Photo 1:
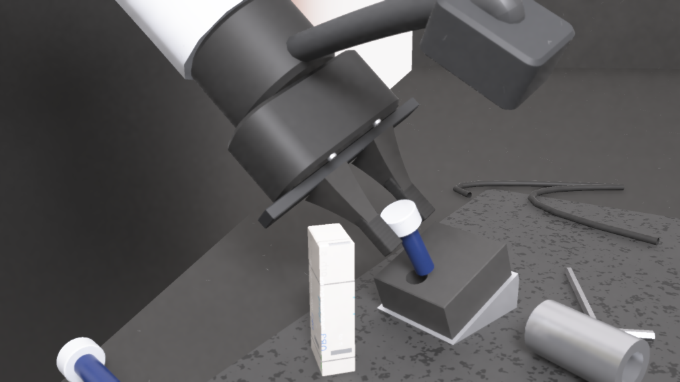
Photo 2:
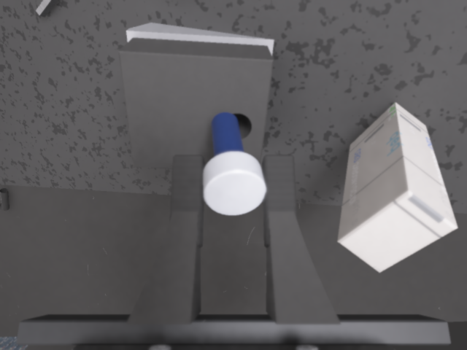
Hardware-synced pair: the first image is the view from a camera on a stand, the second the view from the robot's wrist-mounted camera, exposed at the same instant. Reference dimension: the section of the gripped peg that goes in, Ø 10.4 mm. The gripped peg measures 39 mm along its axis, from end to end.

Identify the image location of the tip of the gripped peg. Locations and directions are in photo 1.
(424, 268)
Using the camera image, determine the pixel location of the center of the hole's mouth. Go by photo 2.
(237, 127)
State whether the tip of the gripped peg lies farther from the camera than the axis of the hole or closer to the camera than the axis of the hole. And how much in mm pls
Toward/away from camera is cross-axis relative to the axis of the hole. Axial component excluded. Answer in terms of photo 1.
2 mm farther
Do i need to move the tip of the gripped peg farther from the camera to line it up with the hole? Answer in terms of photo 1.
No
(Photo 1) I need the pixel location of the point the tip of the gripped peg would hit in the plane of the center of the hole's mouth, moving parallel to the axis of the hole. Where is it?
(426, 272)
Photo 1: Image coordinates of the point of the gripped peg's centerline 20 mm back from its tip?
(411, 240)
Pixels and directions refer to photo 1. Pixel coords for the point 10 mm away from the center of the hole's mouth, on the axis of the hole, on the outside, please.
(412, 262)
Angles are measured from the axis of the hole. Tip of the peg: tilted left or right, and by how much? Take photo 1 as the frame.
Right by 8°
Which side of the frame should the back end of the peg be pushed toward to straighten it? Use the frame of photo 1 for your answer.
Right
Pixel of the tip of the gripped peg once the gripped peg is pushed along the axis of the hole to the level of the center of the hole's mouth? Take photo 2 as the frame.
(224, 121)
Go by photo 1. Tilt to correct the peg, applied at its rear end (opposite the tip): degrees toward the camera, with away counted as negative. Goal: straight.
2°
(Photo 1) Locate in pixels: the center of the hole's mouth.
(416, 276)
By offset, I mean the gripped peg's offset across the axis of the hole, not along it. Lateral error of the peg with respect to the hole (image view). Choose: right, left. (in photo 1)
Right
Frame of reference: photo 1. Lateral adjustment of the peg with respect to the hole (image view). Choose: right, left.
Left
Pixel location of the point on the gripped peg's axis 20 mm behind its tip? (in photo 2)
(229, 155)
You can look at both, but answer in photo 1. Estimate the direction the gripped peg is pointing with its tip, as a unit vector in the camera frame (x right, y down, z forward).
[0.41, 0.79, 0.46]
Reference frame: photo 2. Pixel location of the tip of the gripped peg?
(224, 123)
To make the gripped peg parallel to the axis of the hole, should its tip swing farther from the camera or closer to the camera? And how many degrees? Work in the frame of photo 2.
7° farther
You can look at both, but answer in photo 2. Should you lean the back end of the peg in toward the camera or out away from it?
toward
